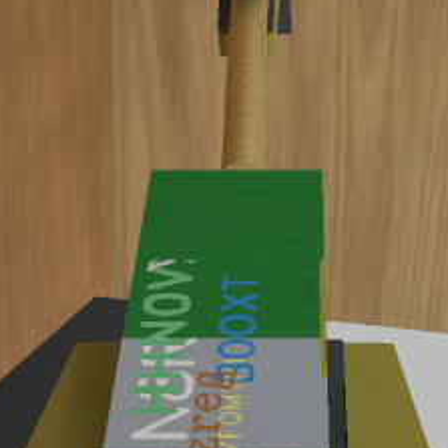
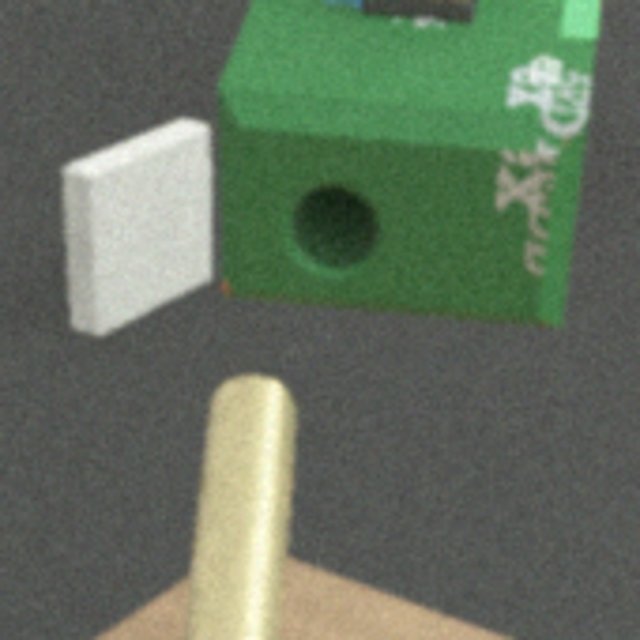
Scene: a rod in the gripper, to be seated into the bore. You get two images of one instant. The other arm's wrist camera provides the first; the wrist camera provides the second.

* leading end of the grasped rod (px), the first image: (242, 178)
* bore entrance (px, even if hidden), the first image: (236, 291)
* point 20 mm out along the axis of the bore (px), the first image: (242, 195)
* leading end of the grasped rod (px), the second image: (253, 413)
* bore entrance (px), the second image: (333, 231)
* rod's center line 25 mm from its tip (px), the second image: (233, 628)
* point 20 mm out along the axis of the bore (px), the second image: (298, 358)
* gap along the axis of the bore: 27.3 mm
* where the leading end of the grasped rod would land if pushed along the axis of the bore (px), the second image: (306, 234)
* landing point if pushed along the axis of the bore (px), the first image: (233, 304)
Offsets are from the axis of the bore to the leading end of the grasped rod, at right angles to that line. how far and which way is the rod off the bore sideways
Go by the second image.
2.2 mm left
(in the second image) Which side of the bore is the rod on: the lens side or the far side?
the far side
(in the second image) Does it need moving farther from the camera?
No.
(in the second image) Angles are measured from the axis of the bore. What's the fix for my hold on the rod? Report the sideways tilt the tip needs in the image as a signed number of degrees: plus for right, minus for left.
6°
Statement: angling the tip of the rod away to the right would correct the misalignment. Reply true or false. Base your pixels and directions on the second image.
true
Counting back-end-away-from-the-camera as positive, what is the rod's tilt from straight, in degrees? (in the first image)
-6 degrees
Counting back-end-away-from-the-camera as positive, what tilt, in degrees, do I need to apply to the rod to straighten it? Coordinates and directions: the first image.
6 degrees
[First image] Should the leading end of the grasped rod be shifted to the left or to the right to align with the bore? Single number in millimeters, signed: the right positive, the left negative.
0.2
